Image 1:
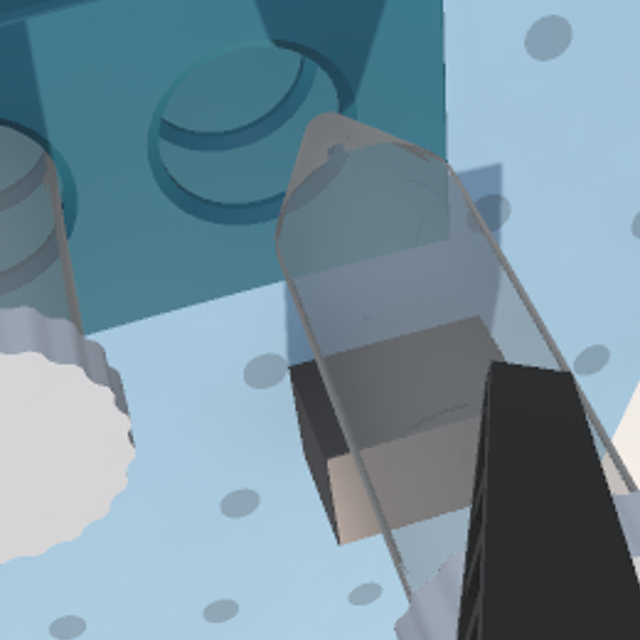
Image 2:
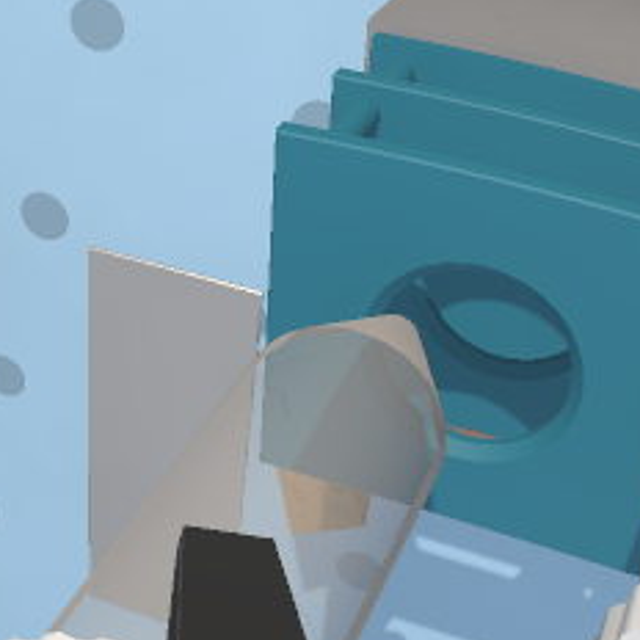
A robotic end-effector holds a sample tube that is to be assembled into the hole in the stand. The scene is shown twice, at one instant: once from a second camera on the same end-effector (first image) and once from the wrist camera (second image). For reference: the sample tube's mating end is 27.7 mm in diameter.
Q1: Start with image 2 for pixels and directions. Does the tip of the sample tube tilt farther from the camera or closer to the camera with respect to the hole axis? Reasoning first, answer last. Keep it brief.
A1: Tip at (395, 336)
30 mm back along its center line: (329, 443)
If it were straight, that would be at (325, 451)
The difference has a component of 9.4 px closer to the camera
At about 6.05 px/mm, that's 9.4 / 6.05 = 1.6 mm
Its back end leans asin(1.6 / 30) = 3° that way, so its tip points farther from the camera
=> farther
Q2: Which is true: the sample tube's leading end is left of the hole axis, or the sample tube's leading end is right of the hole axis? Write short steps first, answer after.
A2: Tip at (395, 336), hole at (470, 366)
Gap along the axis ≈ 0.3 mm
Pushed straight in, it lands at (396, 334)
Its miss has a component of 80.1 px left
Scale that way ≈ 7.04 px/mm
Offset = 80.1 / 7.04 = 11.4 mm
=> left
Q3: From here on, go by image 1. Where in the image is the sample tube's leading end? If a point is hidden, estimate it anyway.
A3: (326, 131)
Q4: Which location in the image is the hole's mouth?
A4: (253, 136)
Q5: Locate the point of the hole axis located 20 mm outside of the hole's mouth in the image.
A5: (284, 205)
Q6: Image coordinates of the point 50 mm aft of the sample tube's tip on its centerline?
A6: (428, 345)
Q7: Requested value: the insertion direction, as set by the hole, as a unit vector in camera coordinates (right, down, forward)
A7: [-0.37, -0.71, 0.60]
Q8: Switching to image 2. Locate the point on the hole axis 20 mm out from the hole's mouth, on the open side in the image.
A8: (431, 443)
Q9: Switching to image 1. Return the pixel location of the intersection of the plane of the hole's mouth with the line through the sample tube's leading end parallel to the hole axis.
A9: (326, 130)
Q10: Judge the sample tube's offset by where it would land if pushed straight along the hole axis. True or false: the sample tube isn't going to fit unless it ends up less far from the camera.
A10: True
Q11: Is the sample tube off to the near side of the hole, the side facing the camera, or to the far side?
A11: far
